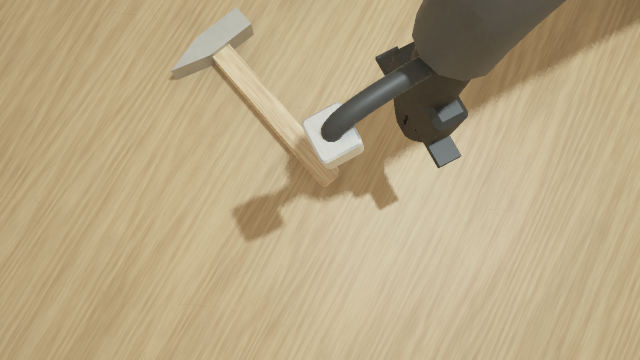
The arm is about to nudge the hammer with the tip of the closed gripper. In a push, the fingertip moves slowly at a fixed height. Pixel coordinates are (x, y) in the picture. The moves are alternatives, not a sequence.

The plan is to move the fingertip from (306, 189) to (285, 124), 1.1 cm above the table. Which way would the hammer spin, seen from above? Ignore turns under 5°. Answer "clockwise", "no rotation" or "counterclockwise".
counterclockwise

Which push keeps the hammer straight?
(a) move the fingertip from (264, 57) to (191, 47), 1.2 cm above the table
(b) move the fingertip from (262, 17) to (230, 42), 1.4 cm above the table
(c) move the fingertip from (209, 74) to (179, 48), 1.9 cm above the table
(b)

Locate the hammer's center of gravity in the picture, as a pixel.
(223, 50)

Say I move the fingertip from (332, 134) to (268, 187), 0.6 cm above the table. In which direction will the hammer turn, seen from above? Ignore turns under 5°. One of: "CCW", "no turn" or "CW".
CW

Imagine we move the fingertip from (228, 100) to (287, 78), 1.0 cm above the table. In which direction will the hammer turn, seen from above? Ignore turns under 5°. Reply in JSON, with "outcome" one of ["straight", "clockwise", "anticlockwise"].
{"outcome": "anticlockwise"}

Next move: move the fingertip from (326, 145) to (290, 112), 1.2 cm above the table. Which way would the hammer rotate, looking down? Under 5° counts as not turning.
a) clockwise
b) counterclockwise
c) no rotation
c

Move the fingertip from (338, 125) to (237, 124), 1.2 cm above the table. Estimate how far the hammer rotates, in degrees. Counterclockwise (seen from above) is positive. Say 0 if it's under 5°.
-34

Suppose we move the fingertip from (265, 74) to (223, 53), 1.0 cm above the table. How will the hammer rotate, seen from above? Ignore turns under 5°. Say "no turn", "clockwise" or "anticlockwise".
clockwise
